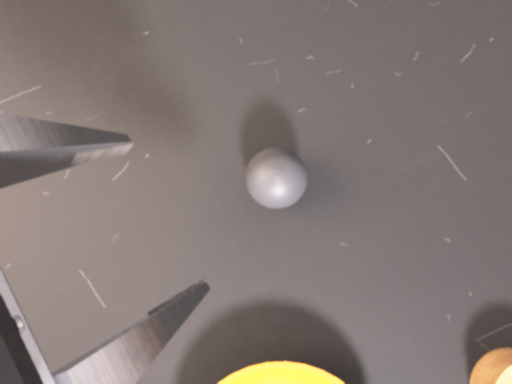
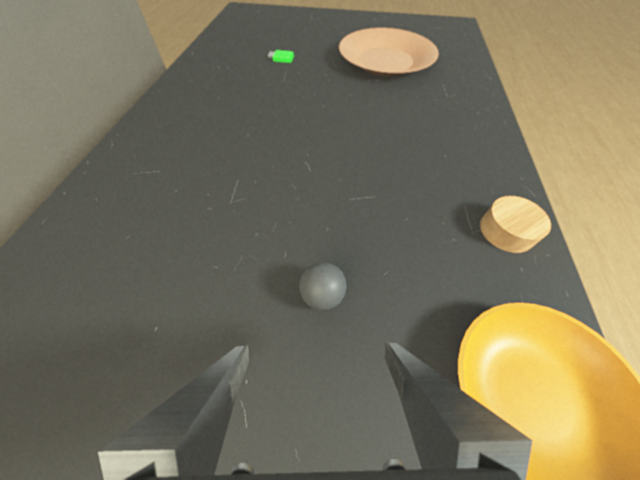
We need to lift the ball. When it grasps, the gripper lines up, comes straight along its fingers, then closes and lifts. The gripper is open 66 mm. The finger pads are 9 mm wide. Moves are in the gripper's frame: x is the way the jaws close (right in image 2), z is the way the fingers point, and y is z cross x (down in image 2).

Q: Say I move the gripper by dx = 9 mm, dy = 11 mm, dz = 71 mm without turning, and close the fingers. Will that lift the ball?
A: No

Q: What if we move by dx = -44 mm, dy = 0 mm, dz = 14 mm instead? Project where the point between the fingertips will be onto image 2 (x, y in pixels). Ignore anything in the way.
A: (233, 338)

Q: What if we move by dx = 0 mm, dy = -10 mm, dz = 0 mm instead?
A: (316, 333)
